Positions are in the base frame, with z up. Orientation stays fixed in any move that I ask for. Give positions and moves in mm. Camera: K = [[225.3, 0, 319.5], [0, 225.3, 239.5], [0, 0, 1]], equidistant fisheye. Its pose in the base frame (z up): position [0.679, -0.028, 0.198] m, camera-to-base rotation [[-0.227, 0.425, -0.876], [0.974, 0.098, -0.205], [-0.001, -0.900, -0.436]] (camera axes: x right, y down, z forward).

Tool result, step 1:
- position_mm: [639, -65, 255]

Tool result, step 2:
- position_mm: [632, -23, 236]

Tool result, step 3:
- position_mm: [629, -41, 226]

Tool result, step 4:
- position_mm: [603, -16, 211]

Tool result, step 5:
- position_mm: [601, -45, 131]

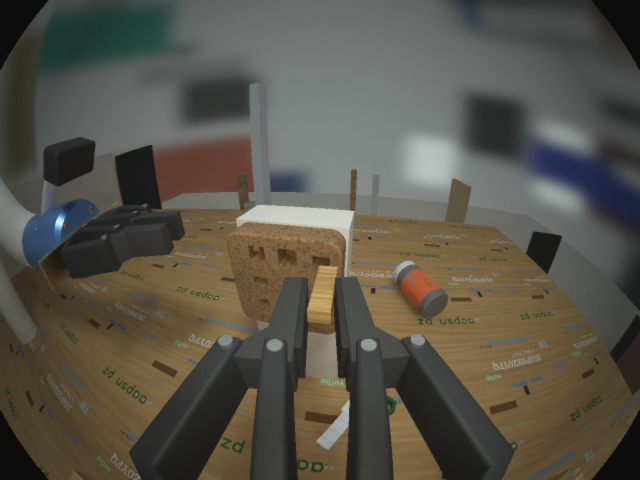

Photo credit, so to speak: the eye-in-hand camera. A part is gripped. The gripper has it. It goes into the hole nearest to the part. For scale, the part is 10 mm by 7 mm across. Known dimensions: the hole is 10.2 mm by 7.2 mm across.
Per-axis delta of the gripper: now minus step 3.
[-28, -4, -95]

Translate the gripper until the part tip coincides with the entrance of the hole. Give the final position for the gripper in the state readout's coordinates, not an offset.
[592, -51, 130]

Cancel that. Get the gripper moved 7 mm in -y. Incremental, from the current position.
[0, -7, 0]
